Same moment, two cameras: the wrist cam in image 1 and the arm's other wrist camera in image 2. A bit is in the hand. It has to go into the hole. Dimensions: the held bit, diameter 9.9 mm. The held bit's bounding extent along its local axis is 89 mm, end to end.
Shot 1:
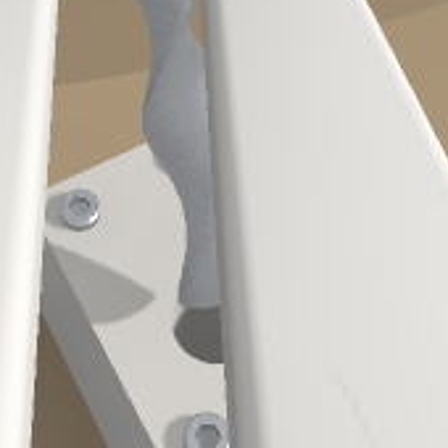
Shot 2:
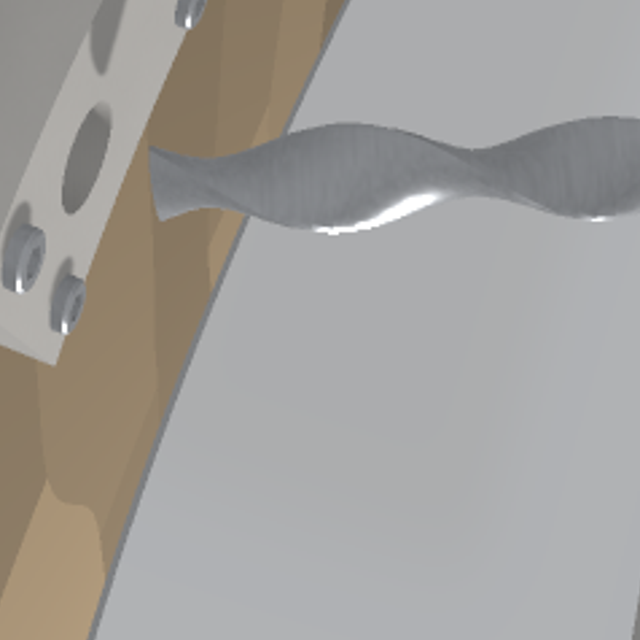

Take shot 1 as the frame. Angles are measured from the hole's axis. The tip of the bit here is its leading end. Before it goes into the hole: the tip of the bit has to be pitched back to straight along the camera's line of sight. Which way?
Away from the lens
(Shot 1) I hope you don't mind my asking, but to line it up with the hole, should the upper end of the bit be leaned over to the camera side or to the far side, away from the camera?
Camera side
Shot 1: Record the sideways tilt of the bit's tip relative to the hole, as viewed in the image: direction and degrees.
Right, 13°
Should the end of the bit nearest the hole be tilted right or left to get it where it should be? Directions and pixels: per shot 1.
left
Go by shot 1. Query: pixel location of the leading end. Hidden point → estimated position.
[217, 291]
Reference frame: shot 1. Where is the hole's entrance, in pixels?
[214, 320]
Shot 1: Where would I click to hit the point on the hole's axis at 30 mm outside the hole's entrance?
[227, 181]
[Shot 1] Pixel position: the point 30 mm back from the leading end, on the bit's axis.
[177, 79]
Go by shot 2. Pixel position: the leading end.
[156, 184]
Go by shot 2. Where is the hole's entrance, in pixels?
[87, 157]
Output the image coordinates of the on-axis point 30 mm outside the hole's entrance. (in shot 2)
[390, 265]
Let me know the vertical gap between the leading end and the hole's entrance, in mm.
7.2 mm
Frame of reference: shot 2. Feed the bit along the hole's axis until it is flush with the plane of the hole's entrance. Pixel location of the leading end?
[86, 158]
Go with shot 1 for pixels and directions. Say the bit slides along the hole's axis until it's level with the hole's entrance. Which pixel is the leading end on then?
[214, 321]
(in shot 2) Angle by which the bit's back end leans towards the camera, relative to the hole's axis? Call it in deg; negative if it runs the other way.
-5
